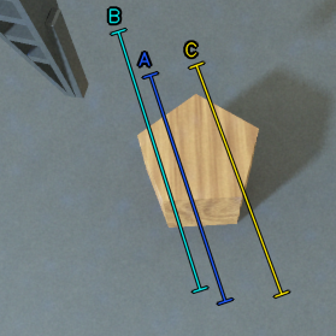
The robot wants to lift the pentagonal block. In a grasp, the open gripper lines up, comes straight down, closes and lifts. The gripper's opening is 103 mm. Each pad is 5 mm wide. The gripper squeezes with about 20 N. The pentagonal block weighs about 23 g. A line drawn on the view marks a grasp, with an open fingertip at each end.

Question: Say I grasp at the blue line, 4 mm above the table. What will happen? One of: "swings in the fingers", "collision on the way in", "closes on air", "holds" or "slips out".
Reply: holds
